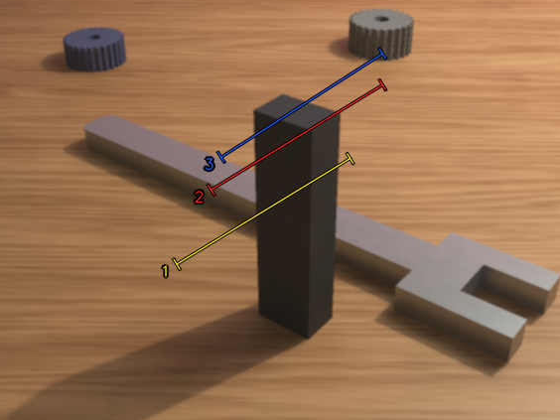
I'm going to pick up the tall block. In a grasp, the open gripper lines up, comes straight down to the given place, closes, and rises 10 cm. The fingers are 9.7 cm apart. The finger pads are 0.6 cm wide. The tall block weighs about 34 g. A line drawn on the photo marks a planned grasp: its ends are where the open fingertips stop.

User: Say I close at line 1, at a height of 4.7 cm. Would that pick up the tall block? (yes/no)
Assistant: yes
